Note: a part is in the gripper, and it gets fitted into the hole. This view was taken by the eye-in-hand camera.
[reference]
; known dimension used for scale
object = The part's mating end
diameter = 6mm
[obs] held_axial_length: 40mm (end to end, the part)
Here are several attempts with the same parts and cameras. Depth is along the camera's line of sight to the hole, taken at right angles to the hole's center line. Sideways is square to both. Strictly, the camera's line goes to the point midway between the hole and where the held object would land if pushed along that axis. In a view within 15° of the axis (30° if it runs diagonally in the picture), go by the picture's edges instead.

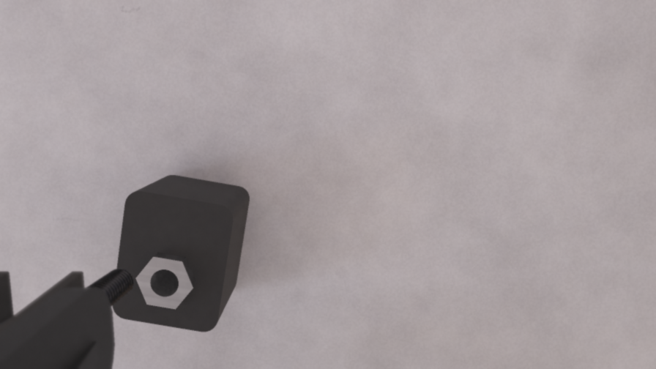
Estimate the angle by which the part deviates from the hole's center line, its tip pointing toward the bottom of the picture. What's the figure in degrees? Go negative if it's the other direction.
2
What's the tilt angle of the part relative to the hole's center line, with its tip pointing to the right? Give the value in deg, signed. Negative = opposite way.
3
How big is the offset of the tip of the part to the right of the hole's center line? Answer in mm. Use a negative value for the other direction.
-1.0
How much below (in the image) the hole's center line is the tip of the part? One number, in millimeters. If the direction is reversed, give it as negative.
-9.7

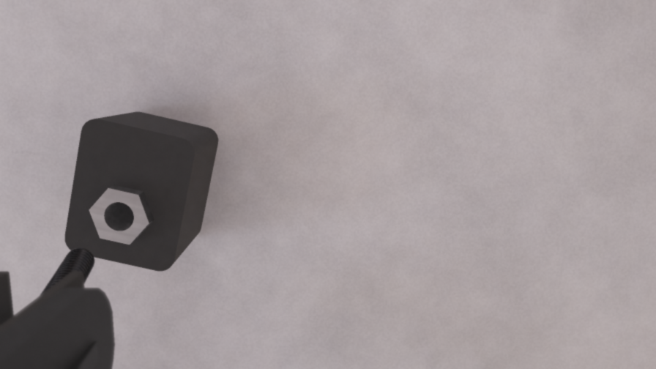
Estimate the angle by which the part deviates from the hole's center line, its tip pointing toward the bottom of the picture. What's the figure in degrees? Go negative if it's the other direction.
-6
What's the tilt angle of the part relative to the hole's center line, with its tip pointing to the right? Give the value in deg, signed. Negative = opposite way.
-9
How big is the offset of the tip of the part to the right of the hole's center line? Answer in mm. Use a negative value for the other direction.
0.3
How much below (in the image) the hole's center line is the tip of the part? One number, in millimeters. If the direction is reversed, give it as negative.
3.5

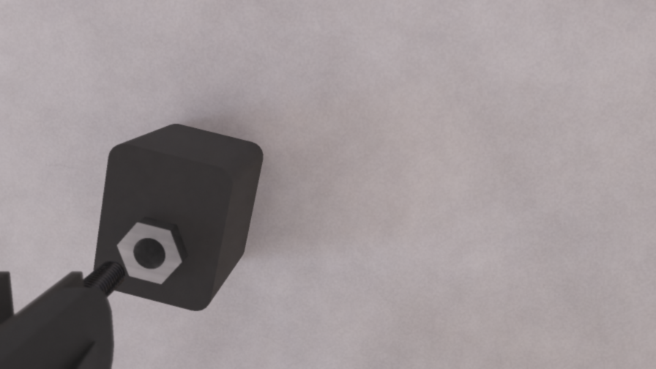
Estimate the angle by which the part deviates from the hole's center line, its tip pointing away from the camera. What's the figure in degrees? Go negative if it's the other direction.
7
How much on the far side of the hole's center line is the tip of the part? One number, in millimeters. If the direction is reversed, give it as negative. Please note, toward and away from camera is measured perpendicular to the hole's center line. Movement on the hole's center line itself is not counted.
4.6

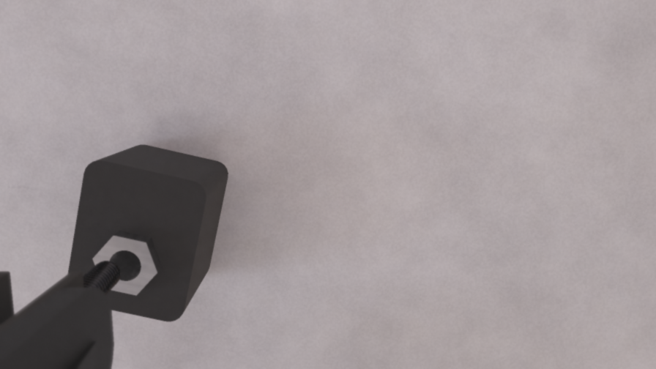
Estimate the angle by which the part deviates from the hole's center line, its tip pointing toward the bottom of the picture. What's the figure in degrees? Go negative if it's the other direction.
0
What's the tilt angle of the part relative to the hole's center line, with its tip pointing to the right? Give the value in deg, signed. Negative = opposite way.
-1
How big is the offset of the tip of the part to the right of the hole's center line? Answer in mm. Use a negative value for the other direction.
0.3
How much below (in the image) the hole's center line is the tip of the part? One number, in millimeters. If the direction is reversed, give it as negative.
-2.2

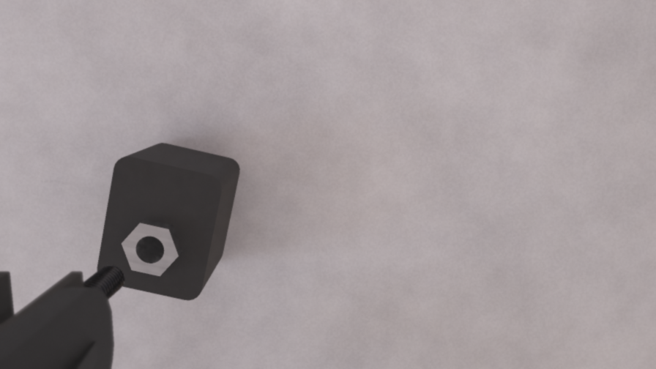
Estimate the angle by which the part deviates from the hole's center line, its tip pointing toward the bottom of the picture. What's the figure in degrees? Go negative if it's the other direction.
2
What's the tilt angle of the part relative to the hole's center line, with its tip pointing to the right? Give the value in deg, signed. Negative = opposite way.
0
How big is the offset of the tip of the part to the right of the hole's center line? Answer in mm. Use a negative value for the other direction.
0.9
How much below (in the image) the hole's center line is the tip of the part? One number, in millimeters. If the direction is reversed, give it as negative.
-2.7

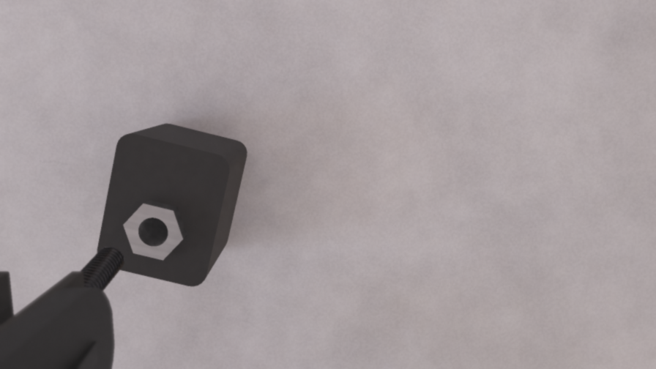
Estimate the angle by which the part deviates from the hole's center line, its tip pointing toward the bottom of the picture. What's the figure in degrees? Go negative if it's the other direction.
-6
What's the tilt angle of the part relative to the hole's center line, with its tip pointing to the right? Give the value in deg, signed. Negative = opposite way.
0
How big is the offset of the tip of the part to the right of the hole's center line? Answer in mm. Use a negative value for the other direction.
-2.0
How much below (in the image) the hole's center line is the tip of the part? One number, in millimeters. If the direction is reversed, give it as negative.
-0.4

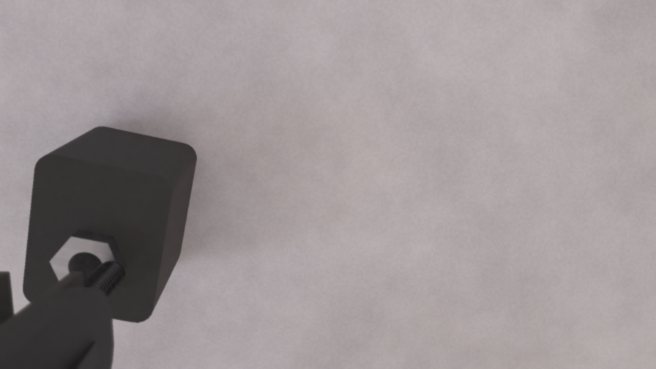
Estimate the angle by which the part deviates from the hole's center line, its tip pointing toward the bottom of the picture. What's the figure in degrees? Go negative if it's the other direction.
6
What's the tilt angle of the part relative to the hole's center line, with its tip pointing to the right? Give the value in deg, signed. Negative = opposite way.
3
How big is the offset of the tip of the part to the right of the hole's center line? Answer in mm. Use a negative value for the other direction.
6.2
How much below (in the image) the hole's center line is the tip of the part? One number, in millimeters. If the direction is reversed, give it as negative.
0.4

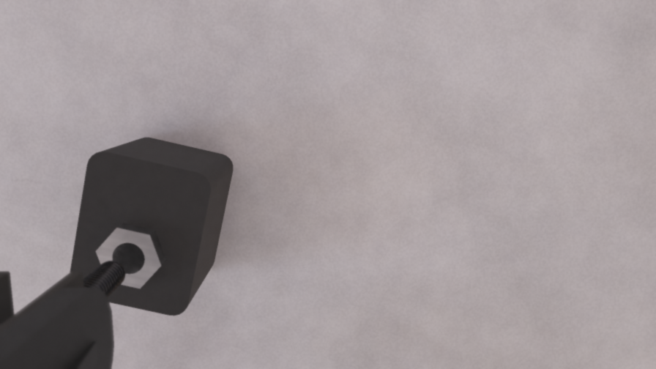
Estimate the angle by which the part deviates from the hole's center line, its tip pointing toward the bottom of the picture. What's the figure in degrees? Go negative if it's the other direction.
0
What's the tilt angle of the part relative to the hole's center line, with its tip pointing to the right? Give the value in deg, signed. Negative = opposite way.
0
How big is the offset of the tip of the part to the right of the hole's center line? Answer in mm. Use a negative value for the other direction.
0.0
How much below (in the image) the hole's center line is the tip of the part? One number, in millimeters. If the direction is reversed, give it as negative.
0.0
